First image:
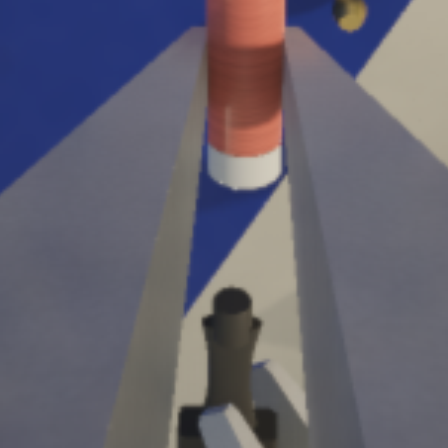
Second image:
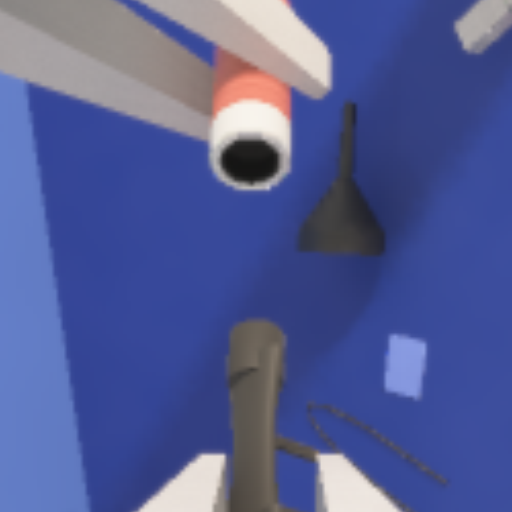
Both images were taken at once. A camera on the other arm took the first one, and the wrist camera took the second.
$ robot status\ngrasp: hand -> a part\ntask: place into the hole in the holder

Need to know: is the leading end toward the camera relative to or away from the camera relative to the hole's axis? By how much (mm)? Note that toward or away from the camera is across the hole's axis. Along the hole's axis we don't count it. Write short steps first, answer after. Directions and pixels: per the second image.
The second image: leading end at (256, 335), hole at (250, 161)
The first image: leading end at (232, 300), hole at (244, 169)
Let g be the gap along the axis, d the offset away from the second image's camera, and s the offset to the right in the second image
s ≈ 1.6 mm
In the second image it looks 23.9 mm out along the axis: 0.68 g + 0.73 d - 0.01 s = 23.9
In the first image it looks 25.1 mm out along the axis: 0.85 g - 0.29 d - 0.44 s = 25.1
Solving: g = 31.5 mm, d = 3.4 mm
=> Away, 3.4 mm
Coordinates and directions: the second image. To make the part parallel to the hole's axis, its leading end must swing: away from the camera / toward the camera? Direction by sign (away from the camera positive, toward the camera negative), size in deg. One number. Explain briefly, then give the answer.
Leading end at (256, 335)
20 mm back along its center line: (253, 457)
If it were straight, that would be at (254, 454)
The difference has a component of 2.4 px away from the camera
At about 3.86 px/mm, that's 2.4 / 3.86 = 0.6 mm
Its rear end leans asin(0.6 / 20) = 2° that way, so its leading end points toward the camera
=> 2
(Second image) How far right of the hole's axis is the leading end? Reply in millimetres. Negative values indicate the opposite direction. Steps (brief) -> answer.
Leading end at (256, 335), hole at (250, 161)
Gap along the axis ≈ 31.5 mm
Pushed straight in, it lands at (260, 178)
Its miss has a component of 10.0 px right
Scale that way ≈ 6.27 px/mm
Offset = 10.0 / 6.27 = 1.6 mm
=> 1.6
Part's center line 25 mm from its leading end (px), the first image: (228, 396)
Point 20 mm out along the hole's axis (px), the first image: (243, 262)
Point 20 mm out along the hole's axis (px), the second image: (247, 258)
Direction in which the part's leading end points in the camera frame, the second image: [0.02, -0.87, 0.50]
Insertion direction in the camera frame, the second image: [0.01, -0.85, 0.52]
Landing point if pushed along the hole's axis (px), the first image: (233, 160)
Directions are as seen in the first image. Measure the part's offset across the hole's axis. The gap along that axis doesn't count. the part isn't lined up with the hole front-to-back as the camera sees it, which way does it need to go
forward, toward the camera
